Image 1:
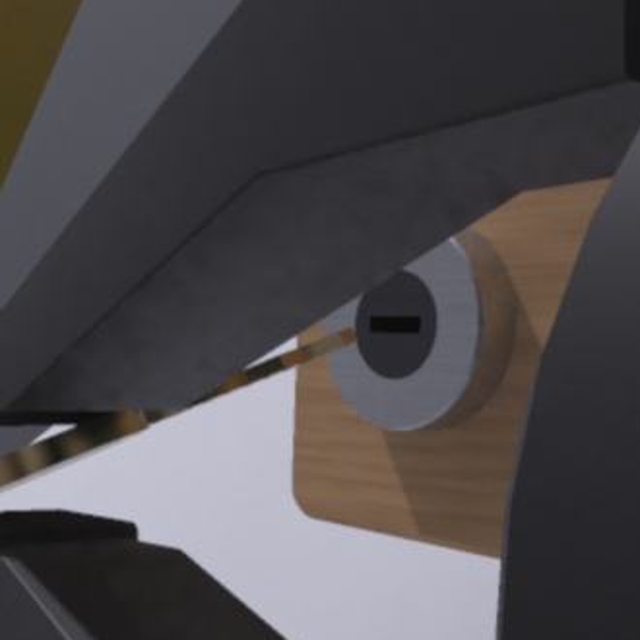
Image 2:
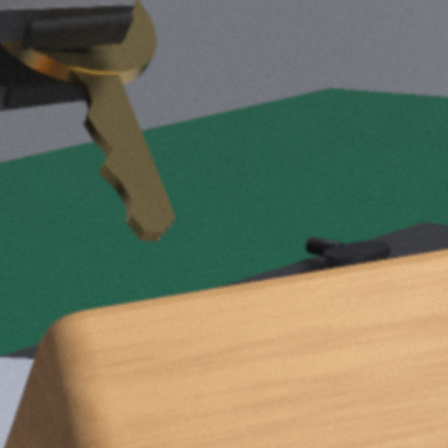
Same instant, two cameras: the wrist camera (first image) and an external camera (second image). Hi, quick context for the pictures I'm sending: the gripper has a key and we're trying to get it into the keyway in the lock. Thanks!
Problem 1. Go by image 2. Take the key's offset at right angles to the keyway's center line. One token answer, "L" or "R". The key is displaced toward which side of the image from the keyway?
L
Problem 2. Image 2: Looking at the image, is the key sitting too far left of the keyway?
Yes
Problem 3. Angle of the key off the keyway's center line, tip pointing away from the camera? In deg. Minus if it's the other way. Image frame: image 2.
-18
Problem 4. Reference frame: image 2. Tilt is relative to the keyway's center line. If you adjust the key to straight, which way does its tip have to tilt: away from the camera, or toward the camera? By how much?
Away from the camera, 18 degrees
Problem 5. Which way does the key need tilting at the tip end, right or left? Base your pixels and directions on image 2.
Left
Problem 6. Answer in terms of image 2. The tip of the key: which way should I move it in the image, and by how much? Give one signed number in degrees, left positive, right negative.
5°
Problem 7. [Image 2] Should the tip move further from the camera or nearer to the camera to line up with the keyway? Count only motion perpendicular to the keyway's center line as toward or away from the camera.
Further
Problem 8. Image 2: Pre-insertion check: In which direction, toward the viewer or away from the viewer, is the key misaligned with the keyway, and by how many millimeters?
Toward the viewer, 1.6 mm
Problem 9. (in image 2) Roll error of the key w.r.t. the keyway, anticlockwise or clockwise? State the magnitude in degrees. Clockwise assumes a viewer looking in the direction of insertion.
18° anticlockwise
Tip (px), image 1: x=348, y=336
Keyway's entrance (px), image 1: x=394, y=324
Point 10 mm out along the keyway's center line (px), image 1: x=332, y=323
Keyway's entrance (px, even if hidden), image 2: x=262, y=335
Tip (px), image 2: x=151, y=236
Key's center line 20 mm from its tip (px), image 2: x=112, y=134
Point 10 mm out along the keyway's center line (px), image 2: x=243, y=267
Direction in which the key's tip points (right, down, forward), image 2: [0.31, 0.69, -0.65]
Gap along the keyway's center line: 0.0171 m
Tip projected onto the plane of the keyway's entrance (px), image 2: x=180, y=353
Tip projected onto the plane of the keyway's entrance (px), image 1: x=459, y=337
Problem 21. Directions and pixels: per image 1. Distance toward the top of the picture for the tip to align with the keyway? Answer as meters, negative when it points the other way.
+0.0016
